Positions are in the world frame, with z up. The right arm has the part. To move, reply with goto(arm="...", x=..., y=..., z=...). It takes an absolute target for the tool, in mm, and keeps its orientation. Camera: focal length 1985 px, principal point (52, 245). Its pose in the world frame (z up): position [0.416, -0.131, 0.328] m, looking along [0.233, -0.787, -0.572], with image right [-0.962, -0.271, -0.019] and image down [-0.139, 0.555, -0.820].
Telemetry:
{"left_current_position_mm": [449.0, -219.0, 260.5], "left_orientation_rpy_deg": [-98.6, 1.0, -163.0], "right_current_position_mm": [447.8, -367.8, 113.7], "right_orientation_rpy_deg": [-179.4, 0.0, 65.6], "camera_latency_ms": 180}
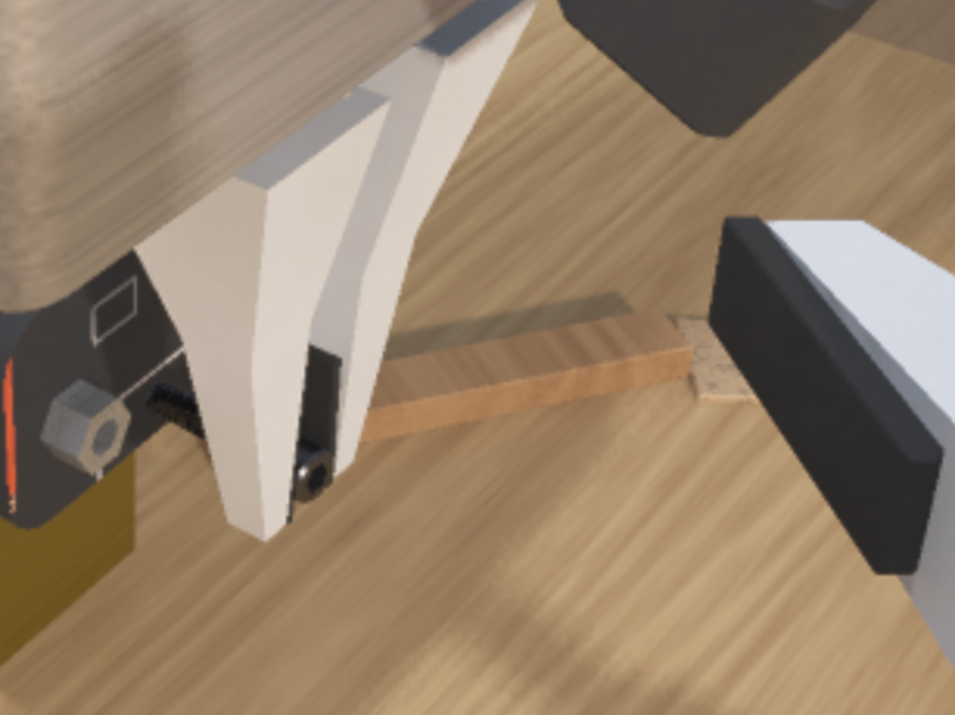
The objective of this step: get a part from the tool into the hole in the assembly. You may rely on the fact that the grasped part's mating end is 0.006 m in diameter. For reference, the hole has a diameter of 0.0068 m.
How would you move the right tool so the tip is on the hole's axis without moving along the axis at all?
goto(arm="right", x=450.4, y=-362.0, z=105.7)
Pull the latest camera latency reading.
180 ms
